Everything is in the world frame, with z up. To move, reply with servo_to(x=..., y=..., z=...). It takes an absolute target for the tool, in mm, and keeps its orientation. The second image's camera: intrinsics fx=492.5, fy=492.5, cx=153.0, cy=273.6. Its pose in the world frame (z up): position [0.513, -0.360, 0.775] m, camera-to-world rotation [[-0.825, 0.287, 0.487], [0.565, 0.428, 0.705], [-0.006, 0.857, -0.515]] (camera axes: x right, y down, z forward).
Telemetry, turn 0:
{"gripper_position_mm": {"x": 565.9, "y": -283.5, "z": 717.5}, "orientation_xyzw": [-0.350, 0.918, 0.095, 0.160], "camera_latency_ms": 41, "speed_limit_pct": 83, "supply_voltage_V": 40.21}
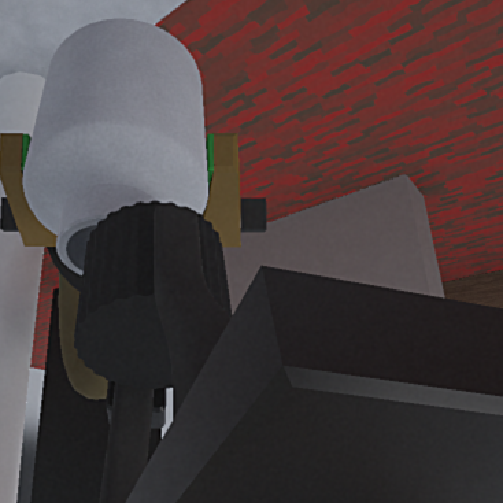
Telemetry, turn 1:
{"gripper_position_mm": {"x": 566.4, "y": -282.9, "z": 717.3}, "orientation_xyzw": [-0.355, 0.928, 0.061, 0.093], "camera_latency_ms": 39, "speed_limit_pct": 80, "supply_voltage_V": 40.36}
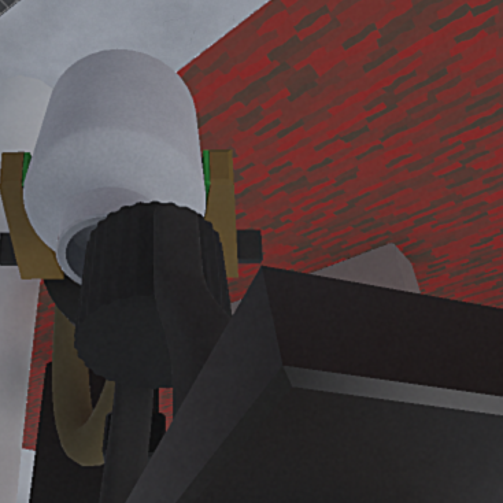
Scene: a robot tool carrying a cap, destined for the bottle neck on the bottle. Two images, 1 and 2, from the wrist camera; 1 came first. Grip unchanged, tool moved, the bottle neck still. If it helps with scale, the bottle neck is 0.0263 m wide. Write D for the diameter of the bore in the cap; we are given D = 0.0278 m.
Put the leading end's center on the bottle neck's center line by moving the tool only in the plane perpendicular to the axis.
servo_to(x=576.6, y=-286.4, z=718.0)
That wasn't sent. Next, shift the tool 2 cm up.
servo_to(x=566.4, y=-282.9, z=737.3)
